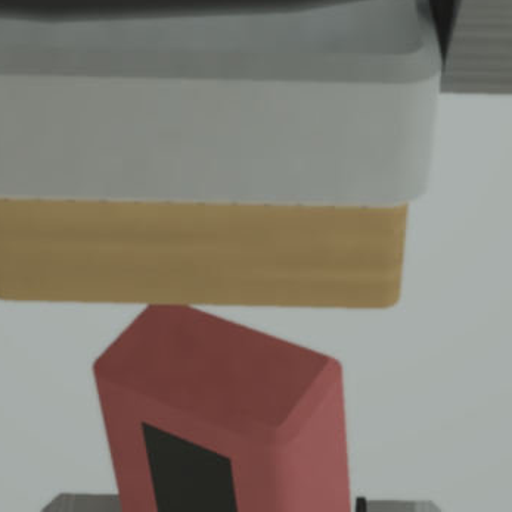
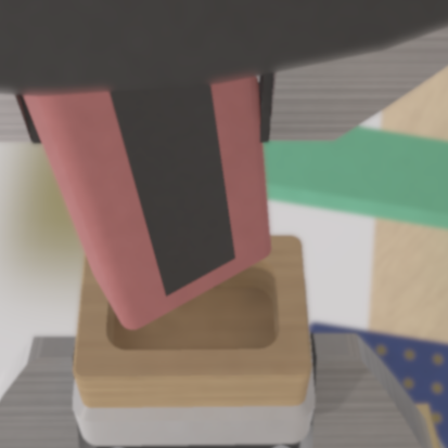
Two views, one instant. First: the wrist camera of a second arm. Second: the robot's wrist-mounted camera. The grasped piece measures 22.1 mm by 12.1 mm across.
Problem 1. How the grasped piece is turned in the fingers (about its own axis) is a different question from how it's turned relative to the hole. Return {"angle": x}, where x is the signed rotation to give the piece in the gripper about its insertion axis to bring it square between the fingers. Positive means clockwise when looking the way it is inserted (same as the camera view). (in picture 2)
{"angle": 29.6}

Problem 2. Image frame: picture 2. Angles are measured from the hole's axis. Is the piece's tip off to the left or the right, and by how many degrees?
The right, 5.2°

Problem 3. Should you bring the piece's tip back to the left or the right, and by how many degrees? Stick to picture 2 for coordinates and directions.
The left, 5.2°

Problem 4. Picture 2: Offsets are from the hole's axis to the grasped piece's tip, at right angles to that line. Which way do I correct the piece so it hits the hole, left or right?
right

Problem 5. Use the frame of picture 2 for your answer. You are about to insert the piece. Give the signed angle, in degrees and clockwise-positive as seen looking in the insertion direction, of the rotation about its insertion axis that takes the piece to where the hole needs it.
+29.6°

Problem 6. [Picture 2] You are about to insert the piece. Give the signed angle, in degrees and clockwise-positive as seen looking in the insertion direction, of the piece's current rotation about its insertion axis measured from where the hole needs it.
-29.6°

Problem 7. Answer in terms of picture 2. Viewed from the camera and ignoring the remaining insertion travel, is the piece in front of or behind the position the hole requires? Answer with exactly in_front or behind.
in_front

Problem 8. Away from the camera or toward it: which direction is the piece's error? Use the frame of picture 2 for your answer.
Toward the camera.

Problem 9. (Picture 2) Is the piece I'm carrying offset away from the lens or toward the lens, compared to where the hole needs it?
It's offset toward the lens.
